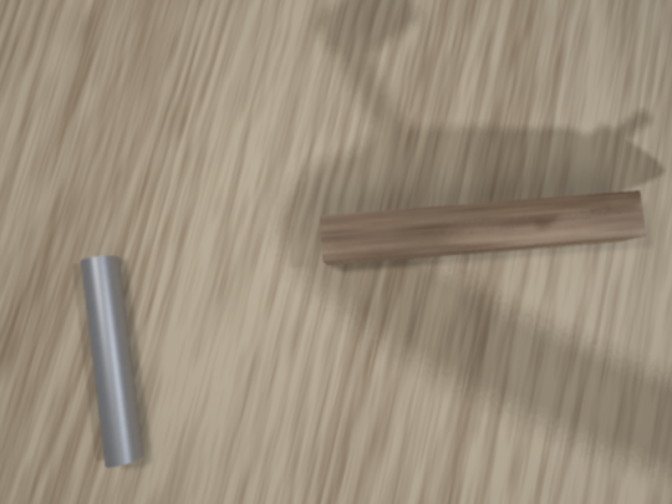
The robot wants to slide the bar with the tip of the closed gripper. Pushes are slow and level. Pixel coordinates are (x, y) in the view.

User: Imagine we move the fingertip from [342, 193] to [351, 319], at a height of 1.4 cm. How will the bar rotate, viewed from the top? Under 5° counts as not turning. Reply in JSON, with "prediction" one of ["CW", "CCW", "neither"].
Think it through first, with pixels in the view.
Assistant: In the view, it goes mostly down.
The center of mass is at [477, 229].
The push's line passes left of the center of mass.
Pushing down, left of the center of mass, turns it counterclockwise.
Answer: {"prediction": "CCW"}
